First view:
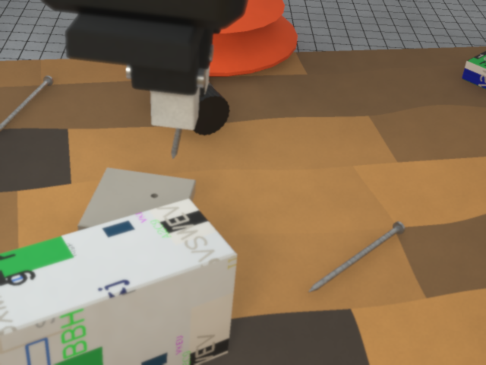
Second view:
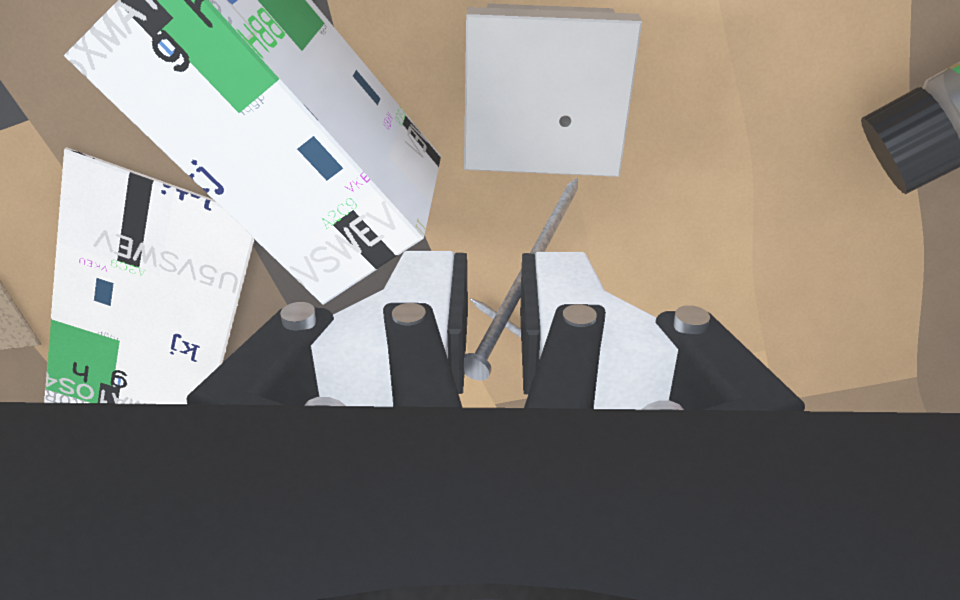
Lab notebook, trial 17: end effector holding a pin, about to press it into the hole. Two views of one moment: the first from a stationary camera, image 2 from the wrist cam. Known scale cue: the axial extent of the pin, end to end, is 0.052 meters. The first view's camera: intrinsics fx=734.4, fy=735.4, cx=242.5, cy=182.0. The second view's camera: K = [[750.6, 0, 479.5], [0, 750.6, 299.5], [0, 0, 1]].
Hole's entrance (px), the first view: x=154, y=195
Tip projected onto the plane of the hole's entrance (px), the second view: x=573, y=147
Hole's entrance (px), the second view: x=565, y=121
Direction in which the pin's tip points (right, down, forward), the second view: [0.38, -0.65, 0.66]
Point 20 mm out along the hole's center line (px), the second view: x=570, y=162
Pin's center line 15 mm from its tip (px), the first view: x=178, y=131
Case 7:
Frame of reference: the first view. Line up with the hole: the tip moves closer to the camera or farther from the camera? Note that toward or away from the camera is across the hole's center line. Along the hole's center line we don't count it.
Closer
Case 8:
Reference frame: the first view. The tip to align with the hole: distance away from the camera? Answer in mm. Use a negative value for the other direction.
-0.9
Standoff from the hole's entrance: 14.8 mm
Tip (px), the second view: x=577, y=178
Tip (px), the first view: x=173, y=158
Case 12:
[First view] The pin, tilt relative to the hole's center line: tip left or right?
Left
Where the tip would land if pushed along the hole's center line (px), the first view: x=172, y=194
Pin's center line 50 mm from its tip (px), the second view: x=479, y=359
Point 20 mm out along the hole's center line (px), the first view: x=154, y=146
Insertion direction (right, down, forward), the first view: [-0.08, 0.81, 0.58]
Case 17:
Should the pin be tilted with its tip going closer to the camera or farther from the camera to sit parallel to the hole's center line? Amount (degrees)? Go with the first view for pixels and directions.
Closer, 21.2°
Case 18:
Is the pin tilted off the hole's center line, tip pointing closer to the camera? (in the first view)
No
